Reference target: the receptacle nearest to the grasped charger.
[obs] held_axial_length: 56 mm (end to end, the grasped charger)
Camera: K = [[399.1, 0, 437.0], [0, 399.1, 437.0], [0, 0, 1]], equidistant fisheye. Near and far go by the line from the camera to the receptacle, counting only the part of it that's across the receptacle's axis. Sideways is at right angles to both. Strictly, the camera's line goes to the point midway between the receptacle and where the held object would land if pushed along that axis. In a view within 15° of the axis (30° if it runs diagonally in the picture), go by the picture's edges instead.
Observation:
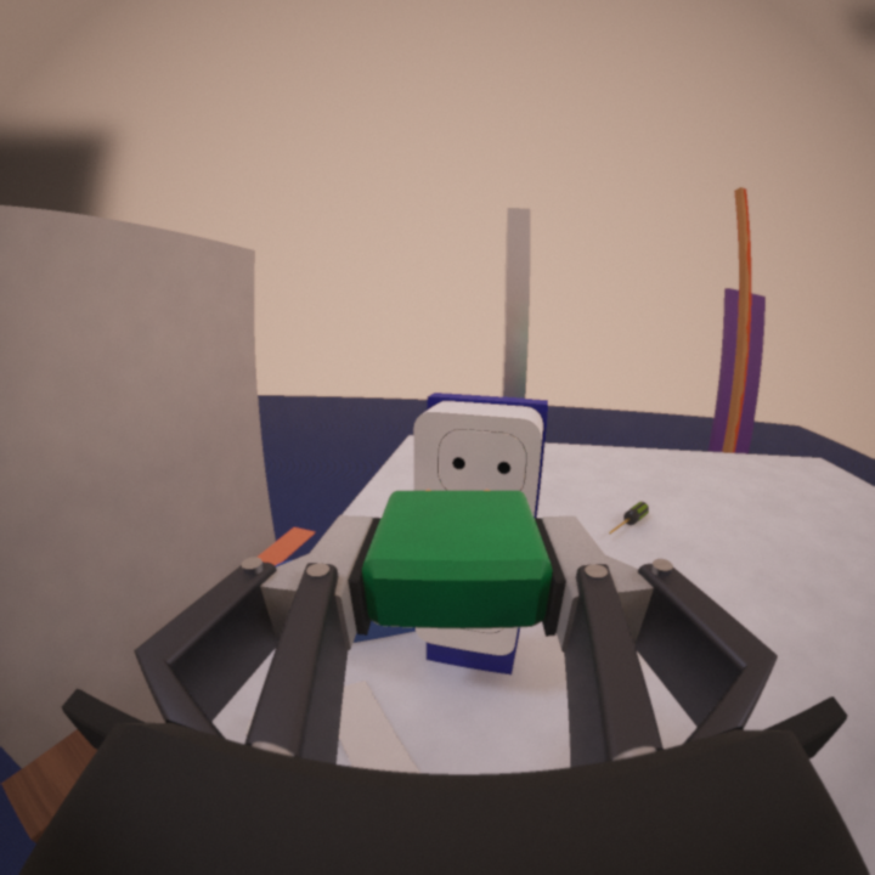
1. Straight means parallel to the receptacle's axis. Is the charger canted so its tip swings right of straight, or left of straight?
Left

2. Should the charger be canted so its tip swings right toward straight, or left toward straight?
Right

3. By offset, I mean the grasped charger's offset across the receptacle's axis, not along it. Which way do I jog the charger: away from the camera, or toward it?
away

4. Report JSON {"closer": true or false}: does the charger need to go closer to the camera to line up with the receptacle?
{"closer": false}

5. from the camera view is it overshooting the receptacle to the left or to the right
to the left

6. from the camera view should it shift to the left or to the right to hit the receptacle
to the right
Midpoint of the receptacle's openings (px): x=481, y=465
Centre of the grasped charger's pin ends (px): x=457, y=494
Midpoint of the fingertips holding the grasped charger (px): x=457, y=544
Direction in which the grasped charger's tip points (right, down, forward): [0.05, -0.28, 0.96]
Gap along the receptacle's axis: 36.8 mm
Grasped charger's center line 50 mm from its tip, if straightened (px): x=406, y=581
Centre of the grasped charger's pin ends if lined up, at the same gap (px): x=462, y=501
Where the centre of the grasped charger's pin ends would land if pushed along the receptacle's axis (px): x=477, y=460
